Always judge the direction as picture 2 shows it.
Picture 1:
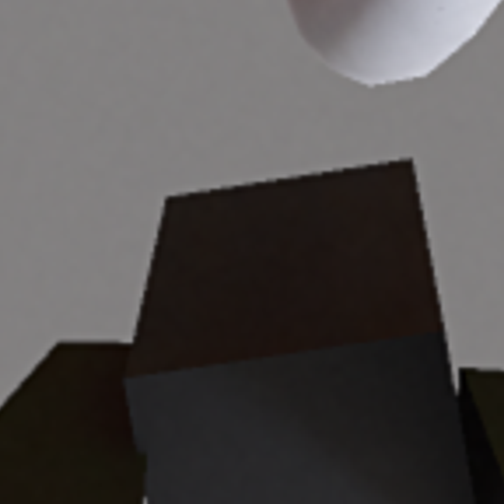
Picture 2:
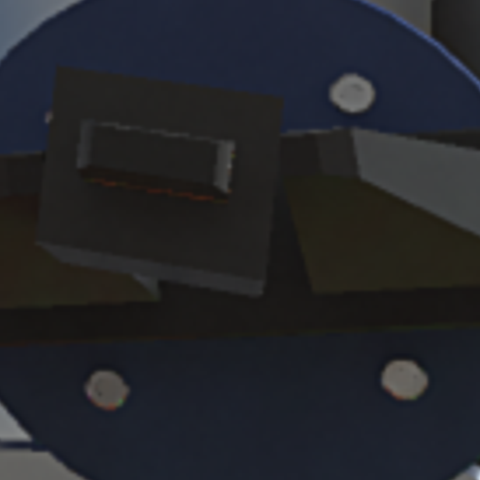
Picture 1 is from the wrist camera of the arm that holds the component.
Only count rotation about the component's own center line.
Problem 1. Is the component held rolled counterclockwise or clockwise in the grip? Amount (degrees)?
clockwise, 14°
